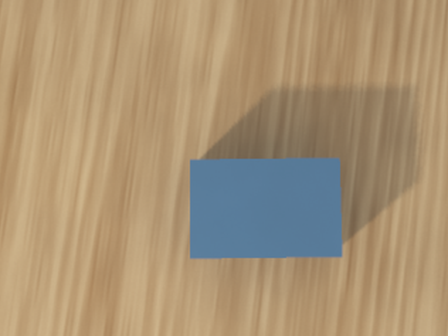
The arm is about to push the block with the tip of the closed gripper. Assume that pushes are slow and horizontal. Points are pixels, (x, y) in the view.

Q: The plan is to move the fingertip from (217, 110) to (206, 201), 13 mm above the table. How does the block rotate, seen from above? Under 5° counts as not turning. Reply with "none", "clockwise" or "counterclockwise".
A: counterclockwise
